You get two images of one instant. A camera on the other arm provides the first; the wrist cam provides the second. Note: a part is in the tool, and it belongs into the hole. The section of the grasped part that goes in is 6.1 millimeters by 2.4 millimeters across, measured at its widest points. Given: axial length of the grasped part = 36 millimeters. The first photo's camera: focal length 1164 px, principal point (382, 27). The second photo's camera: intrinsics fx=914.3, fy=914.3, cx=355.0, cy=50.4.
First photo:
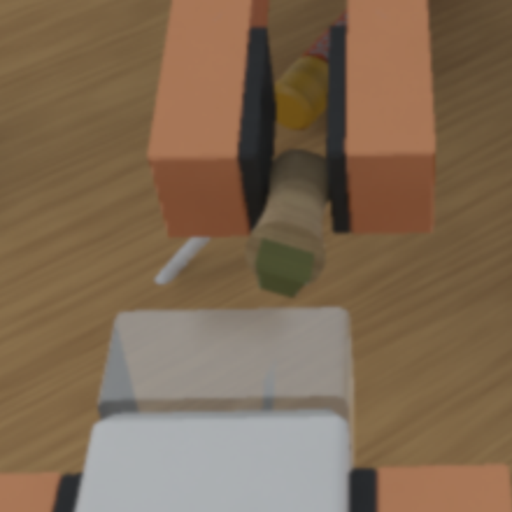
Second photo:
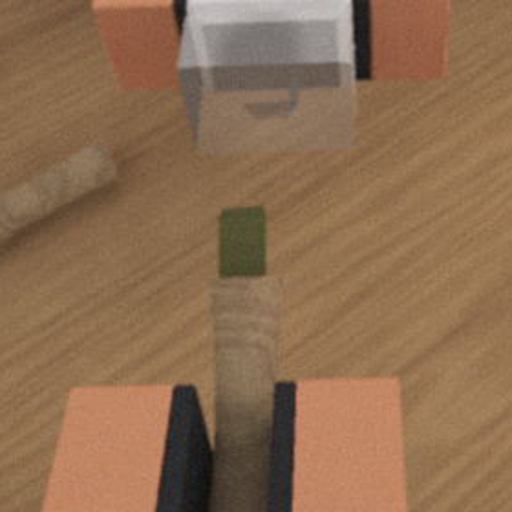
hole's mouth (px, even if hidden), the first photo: (240, 366)
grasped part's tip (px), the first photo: (278, 284)
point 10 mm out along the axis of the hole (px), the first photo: (248, 282)
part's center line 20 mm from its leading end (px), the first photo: (293, 217)
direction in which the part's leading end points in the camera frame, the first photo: [0.00, 0.19, -0.98]
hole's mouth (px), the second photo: (270, 110)
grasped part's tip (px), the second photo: (246, 208)
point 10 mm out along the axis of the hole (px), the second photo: (267, 176)
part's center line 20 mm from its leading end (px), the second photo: (246, 387)
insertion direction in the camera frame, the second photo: [-0.02, -0.73, 0.68]
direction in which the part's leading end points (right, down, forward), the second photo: [-0.03, -0.96, 0.27]
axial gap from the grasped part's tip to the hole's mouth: 12.2 mm
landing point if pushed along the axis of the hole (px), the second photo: (252, 127)
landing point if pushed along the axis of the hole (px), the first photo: (271, 386)
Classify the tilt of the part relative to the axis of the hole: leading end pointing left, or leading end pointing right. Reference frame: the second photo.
left
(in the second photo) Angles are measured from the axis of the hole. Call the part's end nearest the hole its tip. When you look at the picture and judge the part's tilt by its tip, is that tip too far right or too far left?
The tip is too far left.
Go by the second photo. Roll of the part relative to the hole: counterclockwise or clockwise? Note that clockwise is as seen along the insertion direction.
counterclockwise
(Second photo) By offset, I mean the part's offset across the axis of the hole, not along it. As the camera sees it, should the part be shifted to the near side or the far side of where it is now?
the near side
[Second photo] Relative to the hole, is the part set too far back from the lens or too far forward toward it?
Too far back from the lens, 3.5 mm.
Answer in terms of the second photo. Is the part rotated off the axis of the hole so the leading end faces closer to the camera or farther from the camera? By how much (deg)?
27.4° closer
